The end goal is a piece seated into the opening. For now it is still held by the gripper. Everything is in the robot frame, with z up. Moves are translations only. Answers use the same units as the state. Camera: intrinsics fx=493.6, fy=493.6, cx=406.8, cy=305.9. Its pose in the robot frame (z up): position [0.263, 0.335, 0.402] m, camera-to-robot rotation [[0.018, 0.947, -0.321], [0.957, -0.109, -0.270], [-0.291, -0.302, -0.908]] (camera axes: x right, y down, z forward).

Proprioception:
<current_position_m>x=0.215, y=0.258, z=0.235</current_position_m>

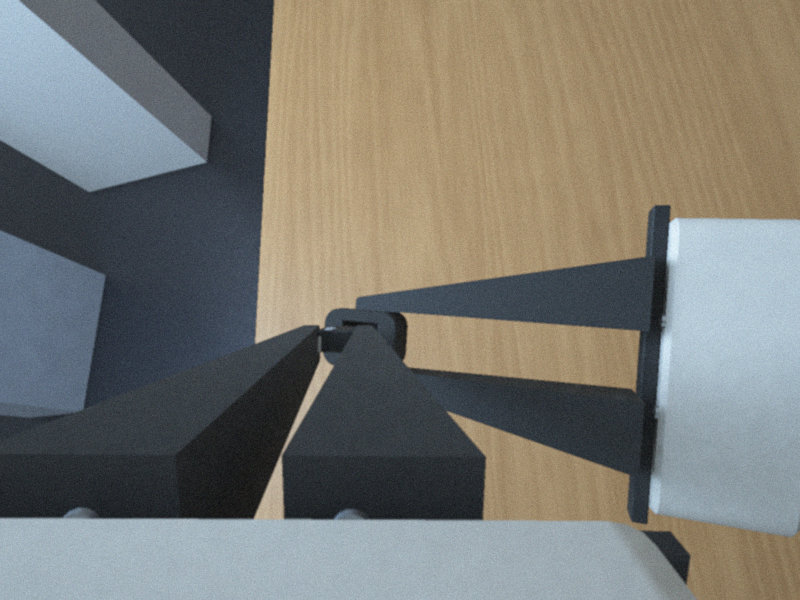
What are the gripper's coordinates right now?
x=0.215, y=0.258, z=0.235

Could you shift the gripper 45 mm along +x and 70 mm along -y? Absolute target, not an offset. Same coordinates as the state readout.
x=0.260, y=0.188, z=0.235
